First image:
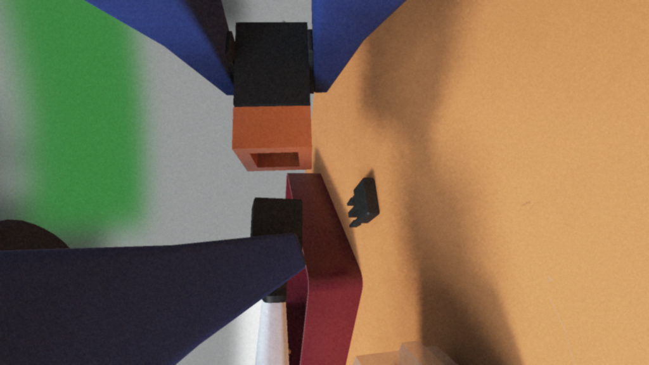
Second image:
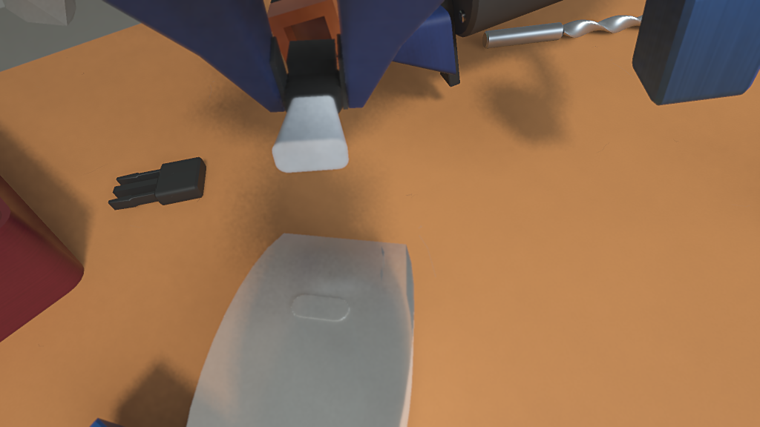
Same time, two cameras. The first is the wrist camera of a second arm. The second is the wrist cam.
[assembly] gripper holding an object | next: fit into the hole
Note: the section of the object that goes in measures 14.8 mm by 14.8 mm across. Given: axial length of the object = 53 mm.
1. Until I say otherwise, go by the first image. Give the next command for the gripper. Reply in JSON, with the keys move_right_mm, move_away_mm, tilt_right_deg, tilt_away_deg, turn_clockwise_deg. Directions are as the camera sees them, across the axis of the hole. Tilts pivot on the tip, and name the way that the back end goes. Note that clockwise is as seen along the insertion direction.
{"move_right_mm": 0.2, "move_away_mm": 1.9, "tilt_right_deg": 2, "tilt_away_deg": 1, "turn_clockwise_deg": -13}
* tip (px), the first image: (275, 202)
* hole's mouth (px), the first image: (276, 160)
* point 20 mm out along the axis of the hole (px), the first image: (276, 217)
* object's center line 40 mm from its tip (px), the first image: (272, 336)
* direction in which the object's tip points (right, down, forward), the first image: [-0.01, -0.96, 0.26]
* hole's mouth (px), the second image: (311, 43)
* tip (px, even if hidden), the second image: (315, 61)
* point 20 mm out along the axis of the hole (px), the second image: (309, 69)
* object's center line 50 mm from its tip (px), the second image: (311, 148)
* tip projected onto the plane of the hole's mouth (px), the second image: (316, 41)
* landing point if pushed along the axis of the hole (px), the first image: (275, 158)
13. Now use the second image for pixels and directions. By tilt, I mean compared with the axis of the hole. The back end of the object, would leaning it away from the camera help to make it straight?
Yes
